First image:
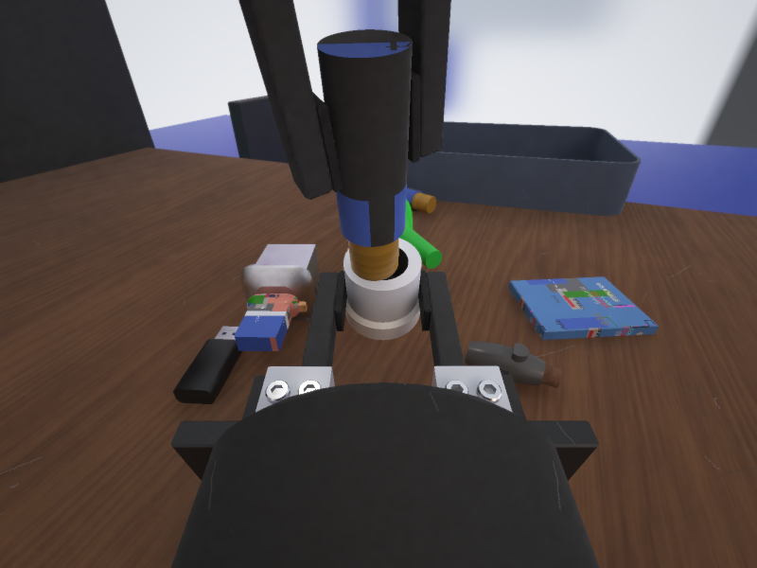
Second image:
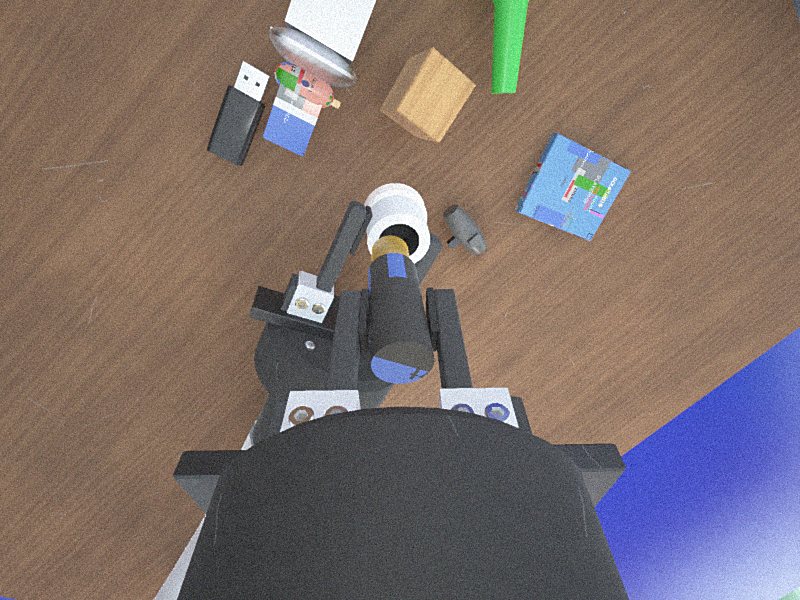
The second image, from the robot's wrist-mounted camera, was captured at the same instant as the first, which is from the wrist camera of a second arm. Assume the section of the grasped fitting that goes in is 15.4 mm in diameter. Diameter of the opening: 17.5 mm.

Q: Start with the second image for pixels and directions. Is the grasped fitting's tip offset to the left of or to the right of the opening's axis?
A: left
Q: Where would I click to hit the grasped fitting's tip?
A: [389, 250]
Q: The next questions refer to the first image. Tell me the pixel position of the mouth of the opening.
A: [382, 261]
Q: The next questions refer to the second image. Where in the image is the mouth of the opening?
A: [399, 242]
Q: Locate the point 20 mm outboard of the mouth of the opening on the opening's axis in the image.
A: [403, 270]
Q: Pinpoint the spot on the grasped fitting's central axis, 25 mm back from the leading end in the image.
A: [394, 287]
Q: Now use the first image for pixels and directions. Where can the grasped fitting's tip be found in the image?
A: [374, 264]
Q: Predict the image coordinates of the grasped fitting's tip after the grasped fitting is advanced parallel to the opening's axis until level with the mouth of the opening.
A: [374, 269]
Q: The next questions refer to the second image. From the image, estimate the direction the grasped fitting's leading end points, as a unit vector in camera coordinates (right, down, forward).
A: [-0.08, -0.64, 0.76]
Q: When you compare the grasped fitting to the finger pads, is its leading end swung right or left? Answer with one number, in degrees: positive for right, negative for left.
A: -4
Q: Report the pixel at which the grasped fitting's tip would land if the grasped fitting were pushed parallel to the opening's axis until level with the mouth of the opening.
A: [389, 247]
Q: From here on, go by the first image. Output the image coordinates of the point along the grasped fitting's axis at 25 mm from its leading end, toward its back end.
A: [371, 199]
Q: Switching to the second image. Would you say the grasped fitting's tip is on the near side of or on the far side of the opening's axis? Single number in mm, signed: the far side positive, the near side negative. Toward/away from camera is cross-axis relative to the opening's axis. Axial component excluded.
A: 2
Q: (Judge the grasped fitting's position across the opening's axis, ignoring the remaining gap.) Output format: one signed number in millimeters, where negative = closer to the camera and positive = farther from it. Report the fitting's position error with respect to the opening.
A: 2
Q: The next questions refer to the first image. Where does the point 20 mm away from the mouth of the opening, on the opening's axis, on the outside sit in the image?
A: [382, 212]
